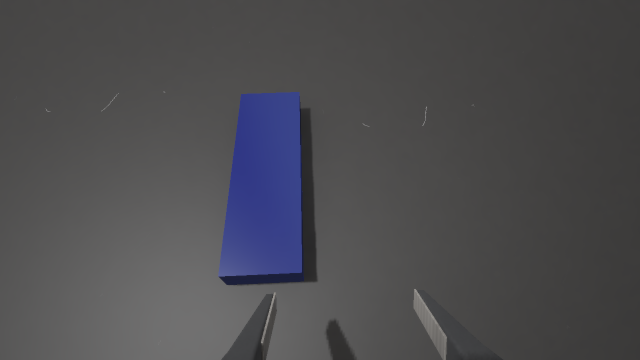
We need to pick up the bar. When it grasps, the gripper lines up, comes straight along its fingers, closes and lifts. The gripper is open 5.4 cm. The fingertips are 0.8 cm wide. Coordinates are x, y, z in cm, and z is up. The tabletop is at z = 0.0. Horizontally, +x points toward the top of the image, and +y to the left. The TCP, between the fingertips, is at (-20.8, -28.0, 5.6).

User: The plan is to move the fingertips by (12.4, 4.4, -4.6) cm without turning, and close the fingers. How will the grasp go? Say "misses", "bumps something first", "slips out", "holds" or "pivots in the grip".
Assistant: holds

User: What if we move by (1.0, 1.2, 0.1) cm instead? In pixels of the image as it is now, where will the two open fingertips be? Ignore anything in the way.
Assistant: (248, 276) and (381, 273)

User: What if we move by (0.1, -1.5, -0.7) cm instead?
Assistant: (316, 303) and (446, 300)

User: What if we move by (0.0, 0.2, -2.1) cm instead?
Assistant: (278, 311) and (397, 308)

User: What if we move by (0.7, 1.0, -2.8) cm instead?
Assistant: (263, 298) and (376, 295)

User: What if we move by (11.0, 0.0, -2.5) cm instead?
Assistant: (293, 130) and (377, 128)

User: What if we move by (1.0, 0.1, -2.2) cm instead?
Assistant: (282, 288) and (396, 285)

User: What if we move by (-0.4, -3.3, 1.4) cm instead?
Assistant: (365, 305) and (519, 302)

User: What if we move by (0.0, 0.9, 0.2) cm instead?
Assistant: (253, 300) and (392, 297)
